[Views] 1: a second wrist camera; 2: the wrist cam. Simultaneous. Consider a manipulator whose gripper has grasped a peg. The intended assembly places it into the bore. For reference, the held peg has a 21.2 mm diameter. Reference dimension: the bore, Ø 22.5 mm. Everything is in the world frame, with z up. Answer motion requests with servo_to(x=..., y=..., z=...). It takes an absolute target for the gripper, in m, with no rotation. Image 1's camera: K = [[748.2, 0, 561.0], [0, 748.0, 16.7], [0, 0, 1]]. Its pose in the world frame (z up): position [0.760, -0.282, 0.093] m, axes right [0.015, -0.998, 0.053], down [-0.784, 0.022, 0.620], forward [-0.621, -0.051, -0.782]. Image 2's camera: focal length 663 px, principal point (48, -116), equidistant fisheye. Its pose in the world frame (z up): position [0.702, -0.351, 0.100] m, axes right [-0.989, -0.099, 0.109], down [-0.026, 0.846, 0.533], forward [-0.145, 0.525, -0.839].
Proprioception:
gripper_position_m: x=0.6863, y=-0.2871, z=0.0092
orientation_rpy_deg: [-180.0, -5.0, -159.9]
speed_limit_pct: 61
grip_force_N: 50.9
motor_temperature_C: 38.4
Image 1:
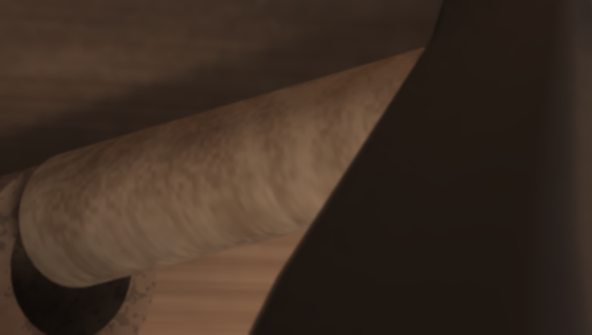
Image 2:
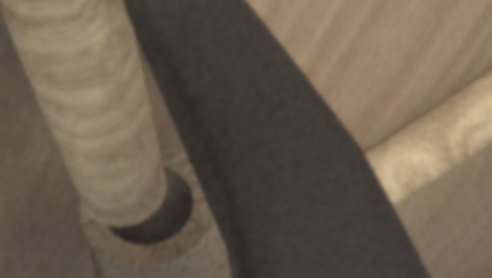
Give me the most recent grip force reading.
50.9 N
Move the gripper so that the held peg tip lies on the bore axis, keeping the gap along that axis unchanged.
servo_to(x=0.6817, y=-0.2888, z=0.0141)
